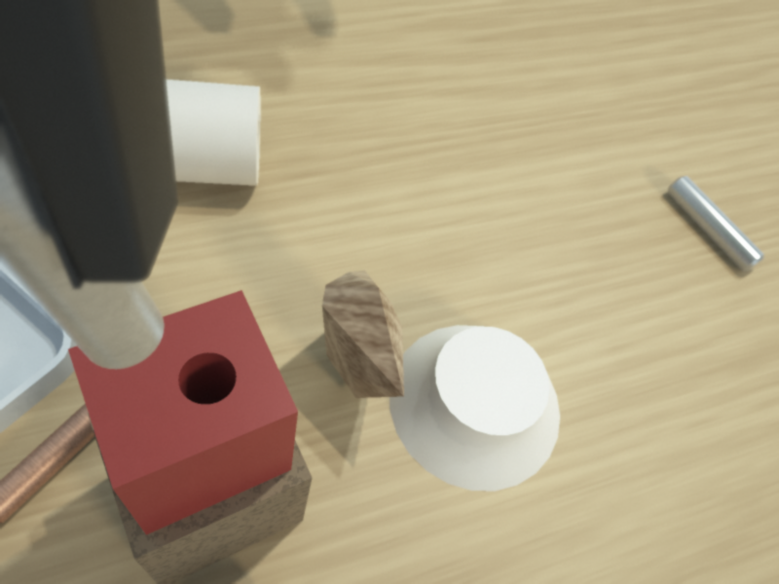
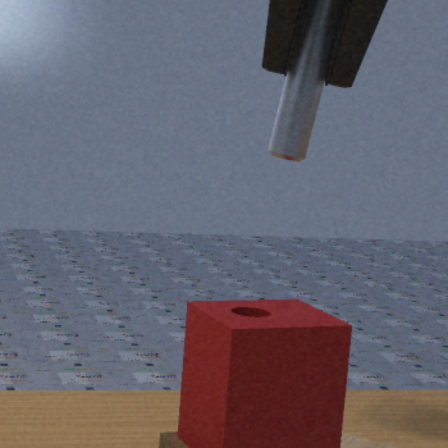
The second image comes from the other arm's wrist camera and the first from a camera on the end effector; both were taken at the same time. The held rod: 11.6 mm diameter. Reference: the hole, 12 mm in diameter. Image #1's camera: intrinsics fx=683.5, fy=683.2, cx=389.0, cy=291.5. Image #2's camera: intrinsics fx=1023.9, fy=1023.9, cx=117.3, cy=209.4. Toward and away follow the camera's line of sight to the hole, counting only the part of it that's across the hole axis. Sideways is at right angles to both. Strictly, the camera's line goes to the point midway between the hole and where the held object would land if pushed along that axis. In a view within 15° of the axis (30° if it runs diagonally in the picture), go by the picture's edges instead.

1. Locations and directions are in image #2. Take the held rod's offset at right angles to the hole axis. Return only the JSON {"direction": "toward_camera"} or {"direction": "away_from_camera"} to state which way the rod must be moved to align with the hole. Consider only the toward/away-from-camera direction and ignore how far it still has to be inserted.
{"direction": "toward_camera"}
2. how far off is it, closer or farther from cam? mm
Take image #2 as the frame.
farther, 13.6 mm
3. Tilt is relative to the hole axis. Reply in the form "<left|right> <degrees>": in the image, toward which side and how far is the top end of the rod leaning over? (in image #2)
right 9
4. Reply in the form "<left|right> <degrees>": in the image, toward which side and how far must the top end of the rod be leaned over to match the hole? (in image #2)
left 9
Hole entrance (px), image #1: [207, 378]
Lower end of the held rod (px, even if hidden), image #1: [126, 336]
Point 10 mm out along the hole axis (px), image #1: [204, 358]
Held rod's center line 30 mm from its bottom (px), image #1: [32, 212]
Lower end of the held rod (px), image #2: [285, 158]
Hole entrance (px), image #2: [251, 312]
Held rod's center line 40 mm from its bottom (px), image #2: [317, 28]
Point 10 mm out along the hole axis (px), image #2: [253, 279]
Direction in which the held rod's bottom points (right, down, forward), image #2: [-0.22, 0.96, 0.15]
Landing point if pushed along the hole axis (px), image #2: [273, 304]
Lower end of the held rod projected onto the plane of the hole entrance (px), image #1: [165, 437]
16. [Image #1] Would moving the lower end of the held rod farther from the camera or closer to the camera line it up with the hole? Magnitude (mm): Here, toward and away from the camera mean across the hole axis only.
Farther, 10.1 mm
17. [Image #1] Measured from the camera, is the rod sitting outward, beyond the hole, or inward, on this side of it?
Inward
